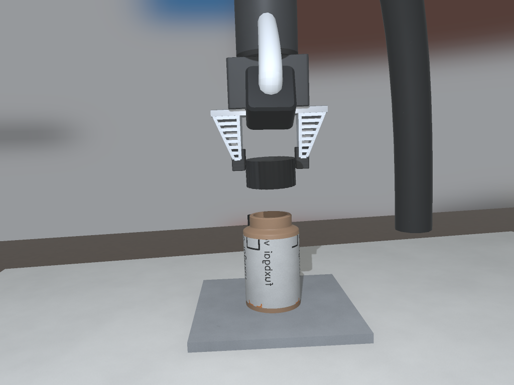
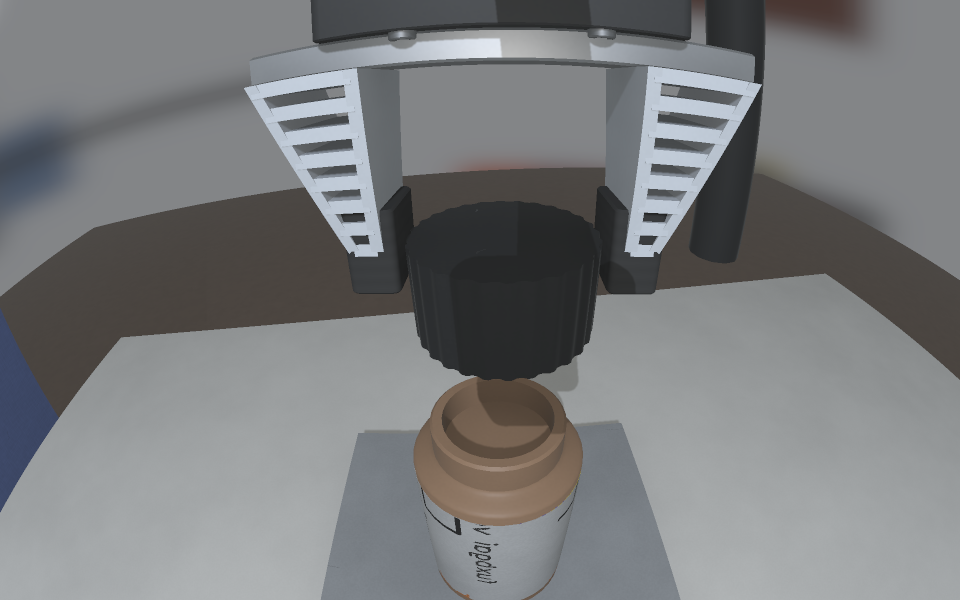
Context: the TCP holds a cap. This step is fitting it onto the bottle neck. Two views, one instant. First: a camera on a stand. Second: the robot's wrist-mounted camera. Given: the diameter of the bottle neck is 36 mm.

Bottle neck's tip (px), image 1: (270, 214)
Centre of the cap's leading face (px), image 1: (271, 185)
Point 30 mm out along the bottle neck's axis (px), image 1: (269, 179)
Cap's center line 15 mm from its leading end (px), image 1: (270, 168)
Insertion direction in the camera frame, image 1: [0.04, 0.99, 0.13]
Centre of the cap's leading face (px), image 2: (504, 320)
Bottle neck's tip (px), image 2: (498, 415)
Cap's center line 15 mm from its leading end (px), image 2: (503, 266)
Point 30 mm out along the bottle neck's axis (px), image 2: (497, 318)
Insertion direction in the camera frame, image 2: [0.03, 0.87, 0.49]
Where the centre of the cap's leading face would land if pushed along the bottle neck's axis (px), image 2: (503, 394)
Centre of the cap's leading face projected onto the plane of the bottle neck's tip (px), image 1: (272, 212)

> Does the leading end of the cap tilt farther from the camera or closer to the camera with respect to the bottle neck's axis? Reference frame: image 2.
Farther

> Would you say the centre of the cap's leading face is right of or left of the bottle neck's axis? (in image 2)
Right

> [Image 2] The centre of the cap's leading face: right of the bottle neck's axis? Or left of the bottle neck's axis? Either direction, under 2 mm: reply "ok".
ok

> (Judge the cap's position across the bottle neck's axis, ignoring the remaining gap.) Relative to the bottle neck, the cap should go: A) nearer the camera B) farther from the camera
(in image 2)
A

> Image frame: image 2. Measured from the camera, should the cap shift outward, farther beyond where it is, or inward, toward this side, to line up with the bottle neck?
Inward

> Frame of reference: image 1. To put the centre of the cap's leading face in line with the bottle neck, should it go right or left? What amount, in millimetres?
1.5 mm left

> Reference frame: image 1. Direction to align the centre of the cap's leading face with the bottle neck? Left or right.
Left
